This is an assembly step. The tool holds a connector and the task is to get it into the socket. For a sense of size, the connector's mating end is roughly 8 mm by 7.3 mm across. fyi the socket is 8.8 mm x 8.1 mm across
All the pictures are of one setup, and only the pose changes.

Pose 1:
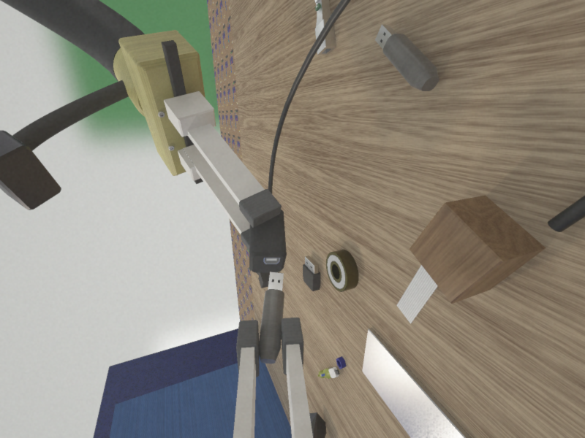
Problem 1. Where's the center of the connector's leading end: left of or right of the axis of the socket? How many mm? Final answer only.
right, 2 mm

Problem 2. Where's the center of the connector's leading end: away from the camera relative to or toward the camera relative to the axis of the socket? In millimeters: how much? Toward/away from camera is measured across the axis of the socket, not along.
0 mm

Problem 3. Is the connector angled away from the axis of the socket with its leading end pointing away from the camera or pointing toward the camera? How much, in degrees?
away, 7°
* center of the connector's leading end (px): (276, 275)
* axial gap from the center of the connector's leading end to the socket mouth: 9 mm

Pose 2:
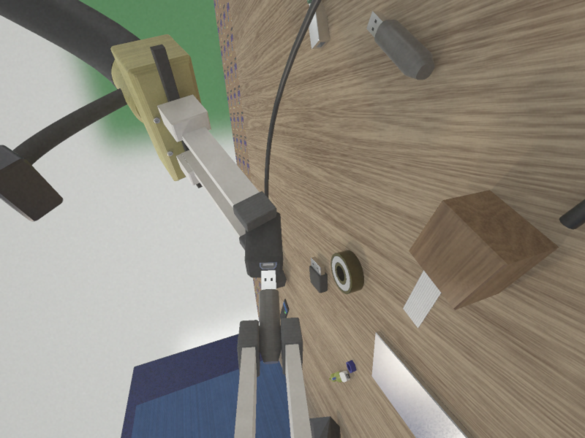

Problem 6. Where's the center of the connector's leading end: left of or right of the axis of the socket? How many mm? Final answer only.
0 mm

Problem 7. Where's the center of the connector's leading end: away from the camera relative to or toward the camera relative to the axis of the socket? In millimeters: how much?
0 mm

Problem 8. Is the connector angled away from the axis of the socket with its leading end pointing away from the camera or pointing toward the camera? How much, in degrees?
0°
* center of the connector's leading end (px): (268, 272)
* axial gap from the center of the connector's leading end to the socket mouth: 4 mm

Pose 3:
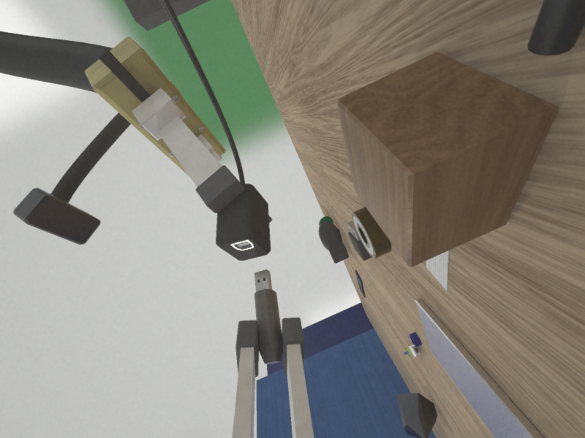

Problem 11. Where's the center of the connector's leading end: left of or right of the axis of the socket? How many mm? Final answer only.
right, 10 mm

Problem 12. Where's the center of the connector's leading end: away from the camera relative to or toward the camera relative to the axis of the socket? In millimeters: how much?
away, 21 mm

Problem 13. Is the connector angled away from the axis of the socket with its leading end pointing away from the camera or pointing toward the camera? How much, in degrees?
away, 1°
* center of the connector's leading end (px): (263, 272)
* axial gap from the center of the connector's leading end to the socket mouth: 7 mm

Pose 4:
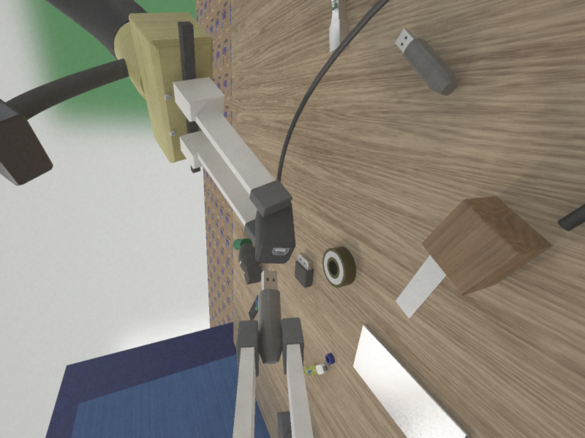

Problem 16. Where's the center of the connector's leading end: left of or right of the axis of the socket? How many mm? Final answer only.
left, 8 mm

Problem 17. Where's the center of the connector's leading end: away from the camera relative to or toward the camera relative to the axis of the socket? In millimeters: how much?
0 mm

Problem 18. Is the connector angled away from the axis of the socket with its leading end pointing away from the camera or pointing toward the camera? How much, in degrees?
0°
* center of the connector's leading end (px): (268, 272)
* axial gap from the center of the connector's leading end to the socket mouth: 14 mm

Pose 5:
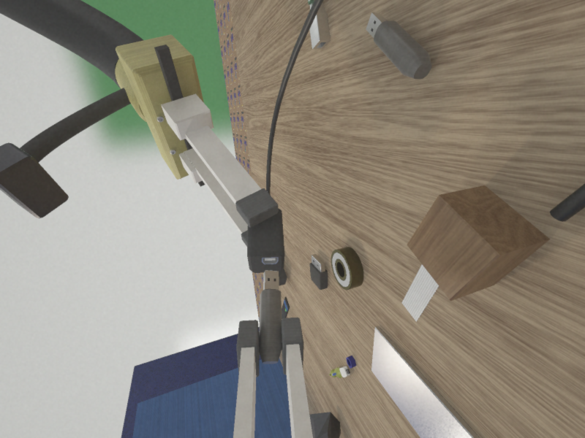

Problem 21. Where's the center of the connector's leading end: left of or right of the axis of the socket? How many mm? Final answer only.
0 mm

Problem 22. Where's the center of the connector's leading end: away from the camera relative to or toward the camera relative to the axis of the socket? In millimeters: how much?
toward, 2 mm

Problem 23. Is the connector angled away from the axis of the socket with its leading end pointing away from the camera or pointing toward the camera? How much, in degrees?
away, 1°
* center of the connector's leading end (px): (270, 273)
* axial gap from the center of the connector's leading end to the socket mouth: 9 mm

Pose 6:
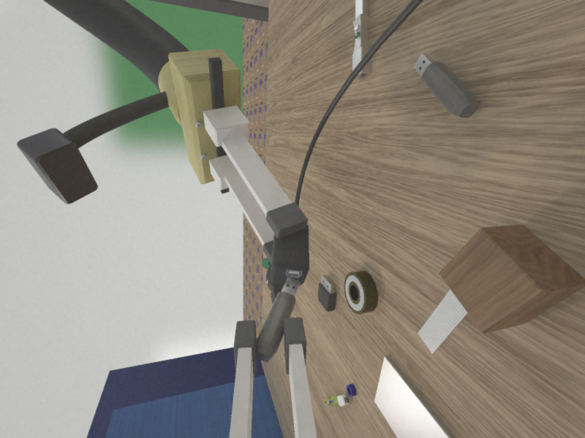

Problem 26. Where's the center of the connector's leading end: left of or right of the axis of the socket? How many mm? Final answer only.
0 mm

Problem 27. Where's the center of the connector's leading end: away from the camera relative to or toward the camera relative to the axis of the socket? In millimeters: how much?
away, 2 mm

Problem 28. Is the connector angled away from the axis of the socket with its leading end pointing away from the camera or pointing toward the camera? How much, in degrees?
away, 13°
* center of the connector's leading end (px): (293, 282)
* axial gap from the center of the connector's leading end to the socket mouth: 5 mm

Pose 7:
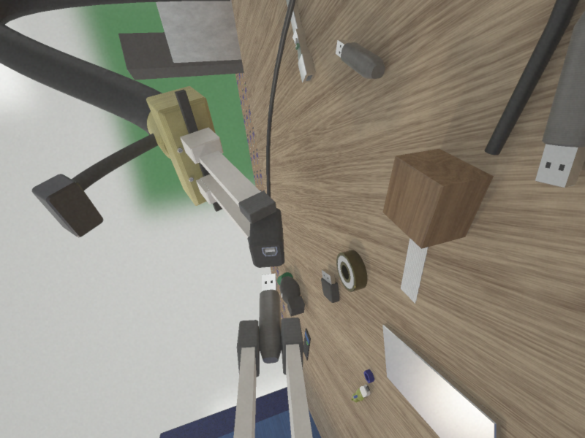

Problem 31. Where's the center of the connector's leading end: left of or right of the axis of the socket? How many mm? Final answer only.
0 mm

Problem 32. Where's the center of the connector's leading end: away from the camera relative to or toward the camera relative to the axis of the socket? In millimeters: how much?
toward, 3 mm

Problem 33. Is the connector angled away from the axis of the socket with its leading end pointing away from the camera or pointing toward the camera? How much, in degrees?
0°
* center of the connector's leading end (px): (269, 277)
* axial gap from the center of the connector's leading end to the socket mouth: 22 mm
